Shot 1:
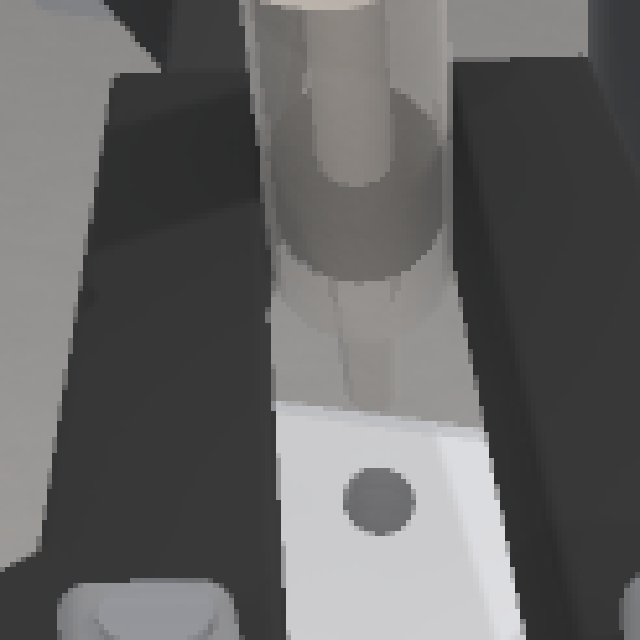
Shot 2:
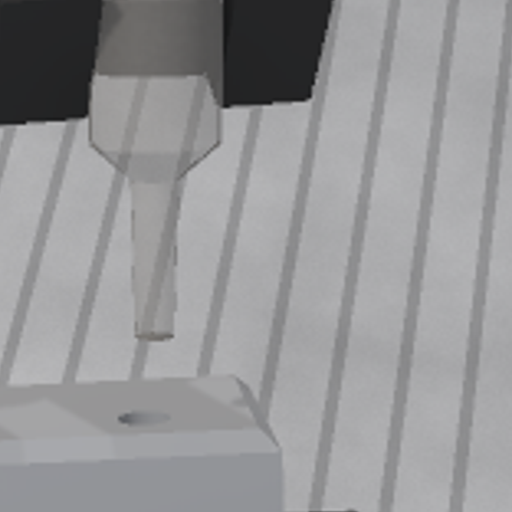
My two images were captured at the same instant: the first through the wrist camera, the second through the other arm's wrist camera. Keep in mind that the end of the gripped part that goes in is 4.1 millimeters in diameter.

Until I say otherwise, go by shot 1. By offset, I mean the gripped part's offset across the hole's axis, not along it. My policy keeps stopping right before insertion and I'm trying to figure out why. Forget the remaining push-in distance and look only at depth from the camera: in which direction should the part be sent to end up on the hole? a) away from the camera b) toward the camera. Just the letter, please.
b
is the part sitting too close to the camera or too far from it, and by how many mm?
too far from the camera, 3.9 mm
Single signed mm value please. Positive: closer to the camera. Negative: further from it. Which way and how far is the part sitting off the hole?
-3.9
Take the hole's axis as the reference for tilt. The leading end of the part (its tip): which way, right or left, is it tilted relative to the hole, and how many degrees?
Right, 2.2°
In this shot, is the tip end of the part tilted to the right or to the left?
It's tilted to the right.
